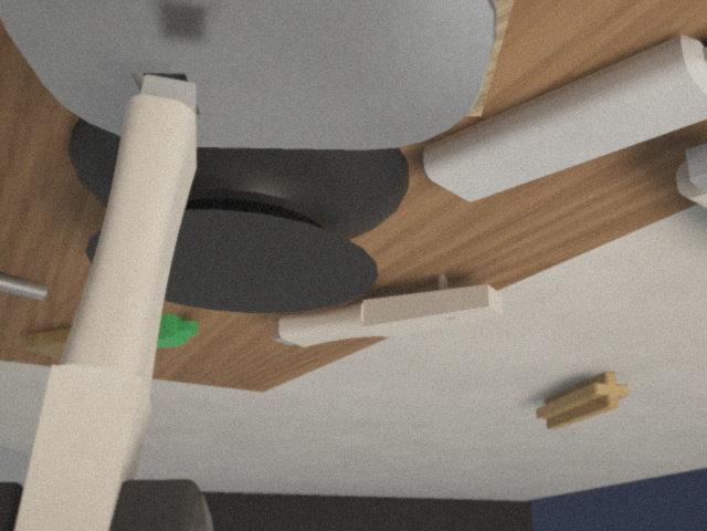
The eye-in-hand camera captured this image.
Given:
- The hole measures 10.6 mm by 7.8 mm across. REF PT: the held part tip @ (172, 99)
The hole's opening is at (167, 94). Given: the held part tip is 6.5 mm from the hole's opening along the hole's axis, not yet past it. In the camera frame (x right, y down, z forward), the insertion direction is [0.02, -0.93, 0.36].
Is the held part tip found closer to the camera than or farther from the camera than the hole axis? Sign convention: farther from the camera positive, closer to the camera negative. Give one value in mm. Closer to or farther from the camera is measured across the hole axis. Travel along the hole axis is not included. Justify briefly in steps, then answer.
Tip at (172, 99), hole at (167, 94)
Gap along the axis ≈ 6.5 mm
Pushed straight in, it lands at (177, 59)
Its miss has a component of 36.5 px closer to the camera
Scale that way ≈ 3.98 px/mm
Offset = 36.5 / 3.98 = 9.2 mm
So: -9.2

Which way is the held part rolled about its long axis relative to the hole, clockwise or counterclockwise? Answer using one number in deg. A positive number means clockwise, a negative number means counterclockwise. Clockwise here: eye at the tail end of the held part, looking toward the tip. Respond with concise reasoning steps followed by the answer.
Across its tip, its midline runs from (149, 95) to (195, 103)
Matched to the hole, that would run from (150, 97) to (195, 100)
So it's rolled about 11° clockwise
So: 11

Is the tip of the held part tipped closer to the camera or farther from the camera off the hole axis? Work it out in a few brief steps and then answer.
Tip at (172, 99)
50 mm back along its center line: (85, 481)
If it were straight, that would be at (120, 485)
The difference has a component of 1.4 px closer to the camera
At about 0.59 px/mm, that's 1.4 / 0.59 = 2.4 mm
Its tail end leans asin(2.4 / 50) = 3° that way, so its tip points farther from the camera
So: Farther

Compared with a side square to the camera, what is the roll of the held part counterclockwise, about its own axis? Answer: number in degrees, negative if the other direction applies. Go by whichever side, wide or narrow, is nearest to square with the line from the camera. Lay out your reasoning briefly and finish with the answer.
Across its tip, its midline runs from (149, 95) to (195, 103)
Square to the camera, that would run from (149, 92) to (195, 105)
So it's rolled about 9° counterclockwise
So: 9

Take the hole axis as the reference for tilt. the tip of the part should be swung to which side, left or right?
left

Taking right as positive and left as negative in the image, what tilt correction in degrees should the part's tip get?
-4°
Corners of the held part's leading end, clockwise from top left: (147, 74), (195, 83), (195, 122), (151, 114)
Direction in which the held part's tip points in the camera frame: [0.08, -0.91, 0.42]
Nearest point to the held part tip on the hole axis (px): (162, 132)
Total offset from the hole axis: 9.2 mm
